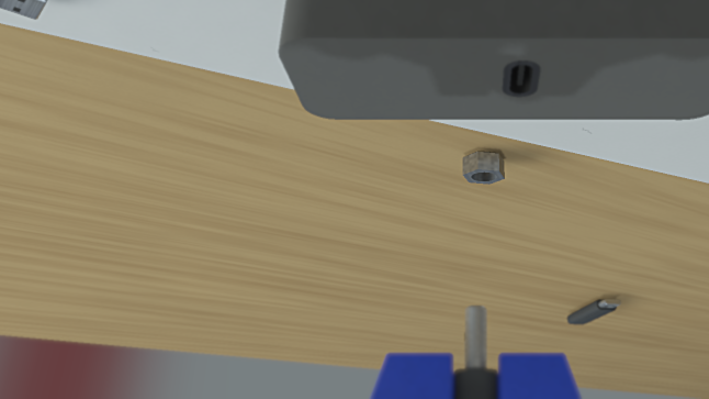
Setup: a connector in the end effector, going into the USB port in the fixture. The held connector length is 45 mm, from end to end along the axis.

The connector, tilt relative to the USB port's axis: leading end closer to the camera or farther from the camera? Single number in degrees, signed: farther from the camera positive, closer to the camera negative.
0
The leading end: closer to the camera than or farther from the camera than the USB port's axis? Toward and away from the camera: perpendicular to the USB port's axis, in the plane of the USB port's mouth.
closer
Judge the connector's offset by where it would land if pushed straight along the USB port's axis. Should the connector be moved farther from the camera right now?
Yes
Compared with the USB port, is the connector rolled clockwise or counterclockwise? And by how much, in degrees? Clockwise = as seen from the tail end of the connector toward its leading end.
0°
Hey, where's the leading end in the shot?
(475, 312)
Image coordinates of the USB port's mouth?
(520, 79)
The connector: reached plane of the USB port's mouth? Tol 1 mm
no
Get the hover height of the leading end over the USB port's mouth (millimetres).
35.5 mm
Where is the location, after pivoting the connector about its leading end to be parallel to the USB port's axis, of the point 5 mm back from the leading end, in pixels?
(475, 355)
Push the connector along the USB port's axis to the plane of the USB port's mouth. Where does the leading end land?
(476, 59)
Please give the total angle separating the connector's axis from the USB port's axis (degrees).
0°
